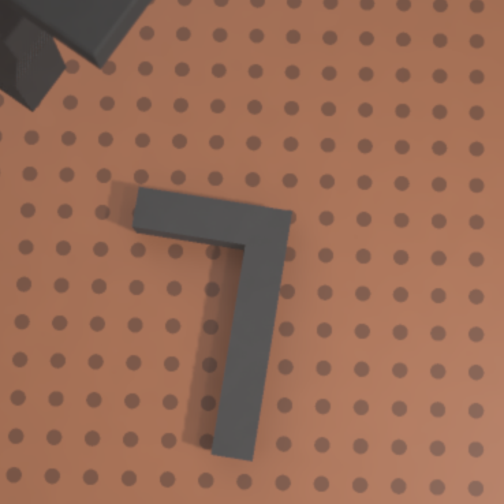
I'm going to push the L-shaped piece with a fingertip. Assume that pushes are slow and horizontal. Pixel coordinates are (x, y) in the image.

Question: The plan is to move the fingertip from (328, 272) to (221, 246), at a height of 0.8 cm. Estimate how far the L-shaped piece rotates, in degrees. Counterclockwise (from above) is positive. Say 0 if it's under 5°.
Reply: 30

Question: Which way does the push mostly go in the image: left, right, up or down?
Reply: left
